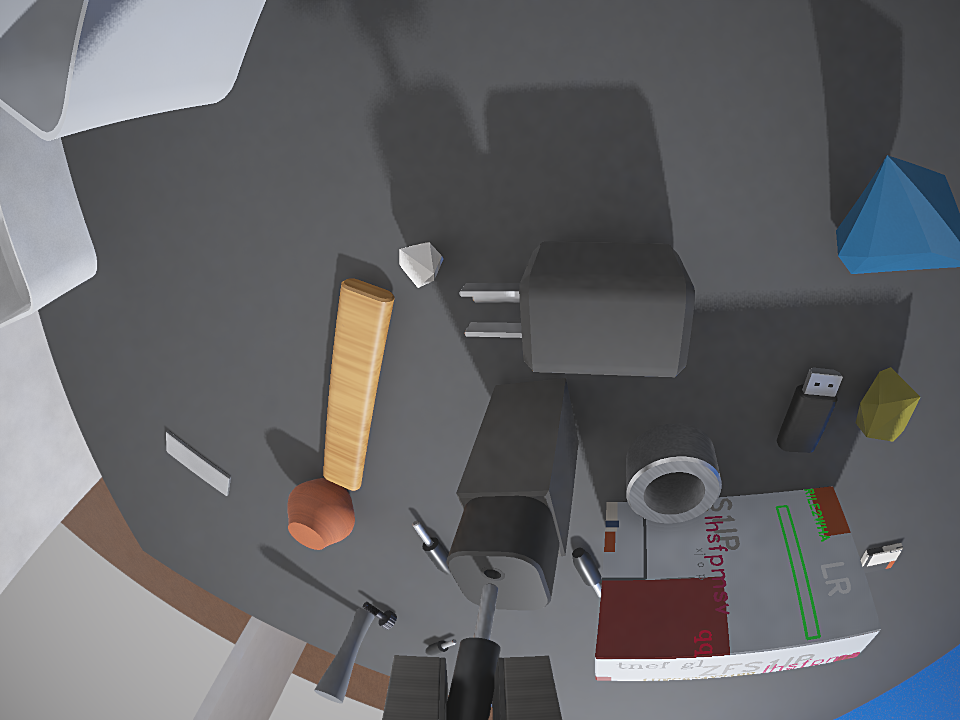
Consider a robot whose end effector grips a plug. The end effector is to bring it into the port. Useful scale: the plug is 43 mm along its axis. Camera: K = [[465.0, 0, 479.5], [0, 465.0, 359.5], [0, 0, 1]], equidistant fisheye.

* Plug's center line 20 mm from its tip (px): (478, 653)
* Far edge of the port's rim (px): (491, 578)
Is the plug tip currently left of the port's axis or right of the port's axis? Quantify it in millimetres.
0 mm
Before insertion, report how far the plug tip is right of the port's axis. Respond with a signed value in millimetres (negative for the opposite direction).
0
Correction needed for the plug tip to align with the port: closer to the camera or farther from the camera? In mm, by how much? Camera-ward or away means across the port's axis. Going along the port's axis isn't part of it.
3 mm closer
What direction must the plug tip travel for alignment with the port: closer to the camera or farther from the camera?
Closer
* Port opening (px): (492, 574)
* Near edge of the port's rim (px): (493, 569)
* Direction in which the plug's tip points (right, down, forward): [0.16, -0.49, 0.86]
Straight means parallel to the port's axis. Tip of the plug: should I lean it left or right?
Right.
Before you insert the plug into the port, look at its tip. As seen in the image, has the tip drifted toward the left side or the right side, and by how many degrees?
The left side, 3.9 degrees
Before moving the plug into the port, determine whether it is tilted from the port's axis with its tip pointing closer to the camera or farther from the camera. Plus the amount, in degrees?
2.8° farther
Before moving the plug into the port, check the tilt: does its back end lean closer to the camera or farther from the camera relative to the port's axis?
Closer
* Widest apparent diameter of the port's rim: 18 px
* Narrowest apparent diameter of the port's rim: 9 px
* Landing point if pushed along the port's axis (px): (492, 579)
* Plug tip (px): (491, 586)
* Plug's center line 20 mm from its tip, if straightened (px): (472, 653)
